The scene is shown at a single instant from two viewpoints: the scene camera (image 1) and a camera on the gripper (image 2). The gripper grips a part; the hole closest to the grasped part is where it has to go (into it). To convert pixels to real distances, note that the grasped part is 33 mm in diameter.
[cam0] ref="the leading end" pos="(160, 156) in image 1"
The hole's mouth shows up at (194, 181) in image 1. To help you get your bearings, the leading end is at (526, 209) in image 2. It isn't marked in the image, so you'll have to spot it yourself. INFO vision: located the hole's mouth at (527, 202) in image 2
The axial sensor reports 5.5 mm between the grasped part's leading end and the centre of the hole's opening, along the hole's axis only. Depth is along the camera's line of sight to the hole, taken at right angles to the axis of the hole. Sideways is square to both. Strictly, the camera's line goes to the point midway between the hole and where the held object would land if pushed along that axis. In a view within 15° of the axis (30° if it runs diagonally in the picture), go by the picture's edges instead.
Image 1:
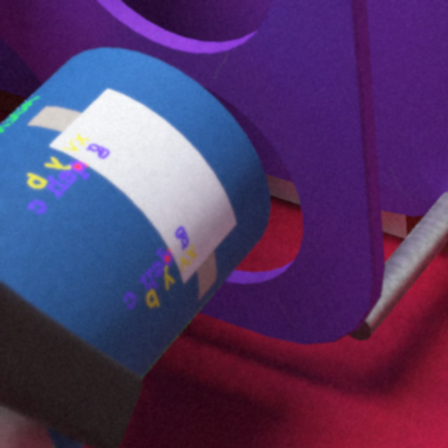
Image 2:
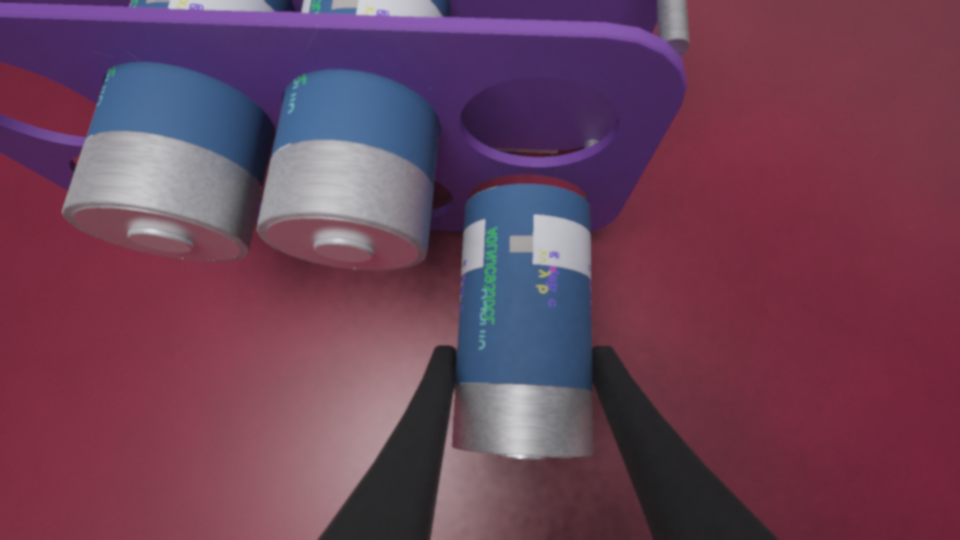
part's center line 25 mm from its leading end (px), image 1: (45, 277)
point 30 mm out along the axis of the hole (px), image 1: (56, 317)
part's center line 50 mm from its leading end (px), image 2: (522, 403)
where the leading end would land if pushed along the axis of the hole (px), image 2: (527, 190)
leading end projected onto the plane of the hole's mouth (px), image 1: (185, 133)
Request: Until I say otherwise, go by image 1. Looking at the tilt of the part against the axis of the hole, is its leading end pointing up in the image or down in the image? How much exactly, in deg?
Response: up, 2°
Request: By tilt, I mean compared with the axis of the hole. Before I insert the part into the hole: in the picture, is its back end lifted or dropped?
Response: Dropped
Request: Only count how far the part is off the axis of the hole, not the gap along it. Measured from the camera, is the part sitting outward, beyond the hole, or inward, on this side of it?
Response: Inward
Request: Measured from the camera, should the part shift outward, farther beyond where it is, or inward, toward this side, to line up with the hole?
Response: Outward
